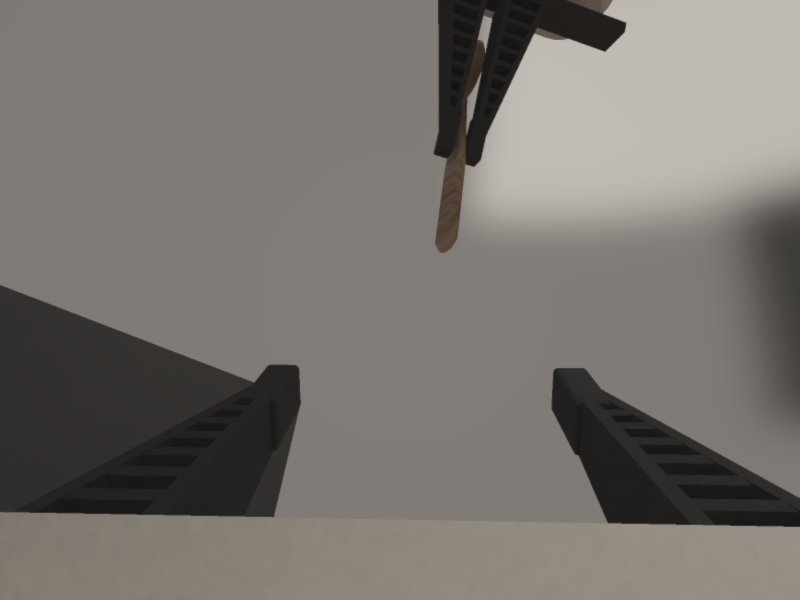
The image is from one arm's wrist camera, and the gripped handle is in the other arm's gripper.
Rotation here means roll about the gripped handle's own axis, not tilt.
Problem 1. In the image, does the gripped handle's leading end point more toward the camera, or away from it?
Toward
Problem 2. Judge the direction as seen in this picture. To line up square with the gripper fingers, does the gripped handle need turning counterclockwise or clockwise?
Counterclockwise
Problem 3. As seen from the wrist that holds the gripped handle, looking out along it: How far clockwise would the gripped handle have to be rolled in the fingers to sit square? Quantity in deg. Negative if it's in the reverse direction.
18.0
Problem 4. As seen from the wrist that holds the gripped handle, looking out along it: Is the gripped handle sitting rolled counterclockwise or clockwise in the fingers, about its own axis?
Counterclockwise
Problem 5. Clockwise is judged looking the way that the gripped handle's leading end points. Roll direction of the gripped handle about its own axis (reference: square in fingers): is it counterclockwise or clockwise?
Counterclockwise
